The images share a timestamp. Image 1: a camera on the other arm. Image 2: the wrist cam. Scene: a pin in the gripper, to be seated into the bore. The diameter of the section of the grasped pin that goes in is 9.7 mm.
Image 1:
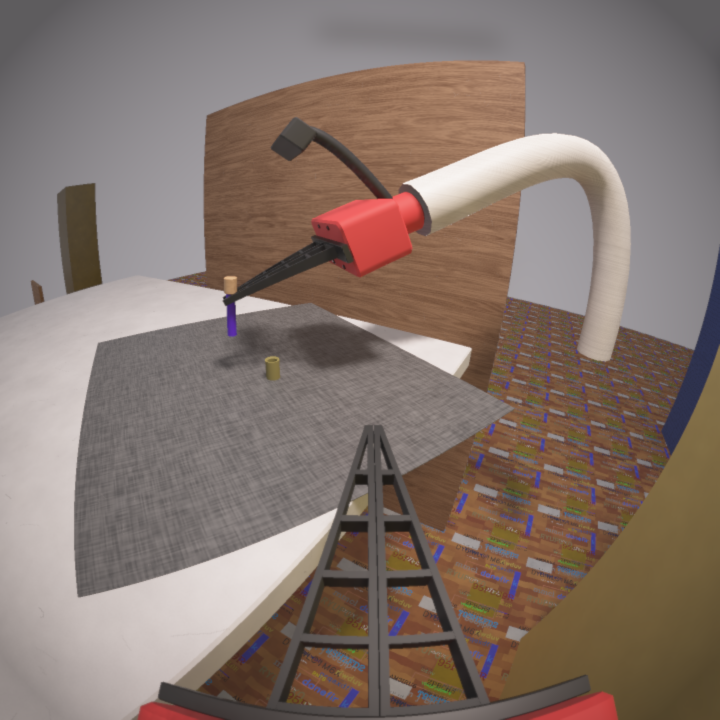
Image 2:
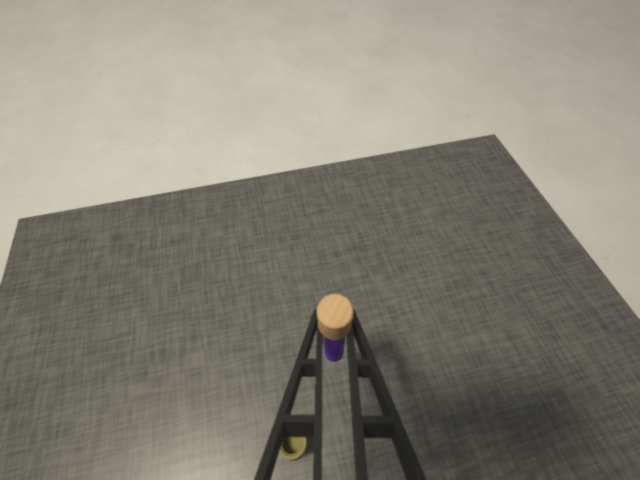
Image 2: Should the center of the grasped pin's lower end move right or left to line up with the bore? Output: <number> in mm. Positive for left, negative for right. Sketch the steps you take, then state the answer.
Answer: Leading end at [334, 352], bore at [291, 442]
Gap along the axis ≈ 23.2 mm
Pushed straight in, it lands at [332, 364]
Its miss has a component of 40.7 px right
Scale that way ≈ 1.89 px/mm
Offset = 40.7 / 1.89 = 21.5 mm
Final answer: 21.5
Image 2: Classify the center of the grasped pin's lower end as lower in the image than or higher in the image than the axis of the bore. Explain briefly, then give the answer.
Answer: Leading end at [334, 352], bore at [291, 442]
Gap along the axis ≈ 23.2 mm
Pushed straight in, it lands at [332, 364]
Its miss has a component of 77.9 px toward the top of the picture
Scale that way ≈ 2.04 px/mm
Offset = 77.9 / 2.04 = 38.2 mm
Final answer: higher
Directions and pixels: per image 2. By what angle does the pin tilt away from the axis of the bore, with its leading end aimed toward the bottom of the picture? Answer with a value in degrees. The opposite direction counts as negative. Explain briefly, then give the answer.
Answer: Leading end at [334, 352]
50 mm back along its center line: [334, 319]
If it were straight, that would be at [338, 314]
The difference has a component of 4.9 px toward the bottom of the picture
At about 2.46 px/mm, that's 4.9 / 2.46 = 2.0 mm
Its rear end leans asin(2.0 / 50) = 2° that way, so its leading end points toward the top of the picture
Final answer: -2
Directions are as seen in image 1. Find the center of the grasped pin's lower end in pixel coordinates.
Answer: [232, 334]
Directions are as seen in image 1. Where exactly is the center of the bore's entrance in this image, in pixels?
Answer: [272, 359]
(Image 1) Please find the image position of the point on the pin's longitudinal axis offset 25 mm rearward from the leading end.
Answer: [231, 311]
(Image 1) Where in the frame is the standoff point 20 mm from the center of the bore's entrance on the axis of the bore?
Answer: [271, 341]
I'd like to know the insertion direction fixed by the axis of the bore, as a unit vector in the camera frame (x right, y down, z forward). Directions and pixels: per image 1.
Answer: [-0.05, 0.91, 0.42]
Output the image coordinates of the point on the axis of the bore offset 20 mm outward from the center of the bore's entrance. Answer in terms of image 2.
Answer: [288, 438]
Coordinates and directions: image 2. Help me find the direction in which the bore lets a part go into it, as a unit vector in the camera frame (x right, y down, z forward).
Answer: [0.00, 0.55, 0.83]
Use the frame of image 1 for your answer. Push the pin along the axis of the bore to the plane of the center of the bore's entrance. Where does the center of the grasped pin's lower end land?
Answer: [234, 355]
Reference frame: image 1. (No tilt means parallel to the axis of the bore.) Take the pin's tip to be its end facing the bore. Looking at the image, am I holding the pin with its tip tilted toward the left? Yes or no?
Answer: Yes
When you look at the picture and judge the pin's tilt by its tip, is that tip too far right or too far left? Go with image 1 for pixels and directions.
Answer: The tip is too far left.
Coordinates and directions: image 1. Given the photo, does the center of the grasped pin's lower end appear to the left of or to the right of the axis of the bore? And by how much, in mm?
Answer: 39.3 mm left
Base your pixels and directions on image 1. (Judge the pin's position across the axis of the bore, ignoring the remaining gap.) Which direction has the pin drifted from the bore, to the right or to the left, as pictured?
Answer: It has drifted to the left.
